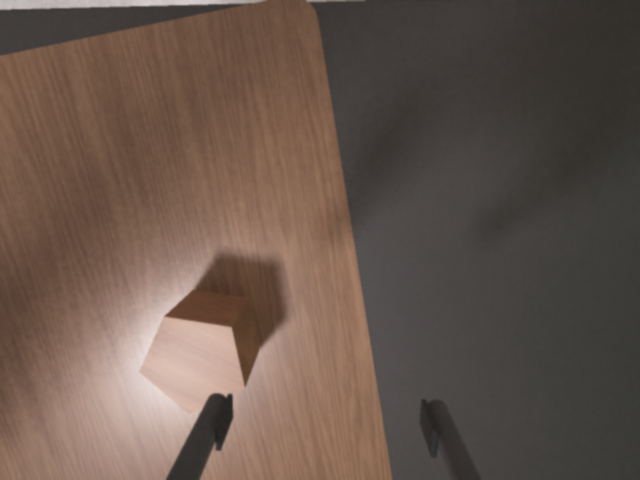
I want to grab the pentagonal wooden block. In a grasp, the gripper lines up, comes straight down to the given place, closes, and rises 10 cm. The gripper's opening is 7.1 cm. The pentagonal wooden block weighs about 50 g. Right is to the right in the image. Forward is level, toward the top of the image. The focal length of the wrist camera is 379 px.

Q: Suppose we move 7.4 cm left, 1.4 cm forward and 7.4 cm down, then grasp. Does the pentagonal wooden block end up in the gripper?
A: Yes.

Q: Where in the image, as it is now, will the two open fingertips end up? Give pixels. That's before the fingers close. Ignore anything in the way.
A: [136, 300] and [260, 303]

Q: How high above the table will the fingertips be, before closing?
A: 1.4 cm

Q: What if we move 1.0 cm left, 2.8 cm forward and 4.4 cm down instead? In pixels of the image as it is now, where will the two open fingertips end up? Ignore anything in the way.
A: [233, 295] and [380, 299]

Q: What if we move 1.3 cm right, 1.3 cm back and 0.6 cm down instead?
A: [269, 425] and [447, 430]
